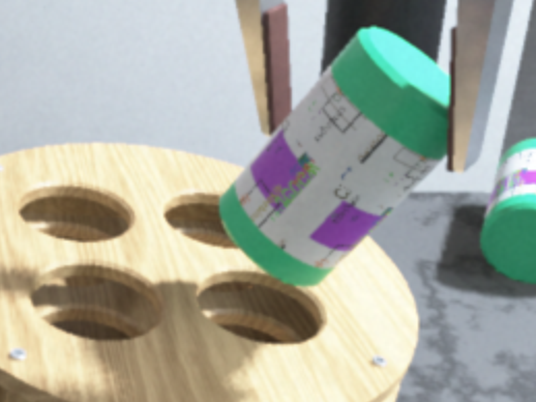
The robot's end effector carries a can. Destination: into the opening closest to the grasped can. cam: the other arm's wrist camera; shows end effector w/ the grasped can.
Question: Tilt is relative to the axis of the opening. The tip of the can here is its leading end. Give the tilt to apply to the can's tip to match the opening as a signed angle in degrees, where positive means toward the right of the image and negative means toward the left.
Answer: +24.0°

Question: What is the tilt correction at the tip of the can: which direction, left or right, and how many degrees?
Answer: Right, 24.0°

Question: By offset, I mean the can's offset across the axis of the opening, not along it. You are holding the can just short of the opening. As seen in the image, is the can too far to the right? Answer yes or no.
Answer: No

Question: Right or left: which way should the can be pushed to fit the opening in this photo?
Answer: It should be pushed to the right.

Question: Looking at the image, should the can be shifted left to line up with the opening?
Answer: No

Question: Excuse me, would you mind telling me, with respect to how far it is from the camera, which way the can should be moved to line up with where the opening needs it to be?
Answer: Farther from the camera

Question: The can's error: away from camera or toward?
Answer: Toward the camera.
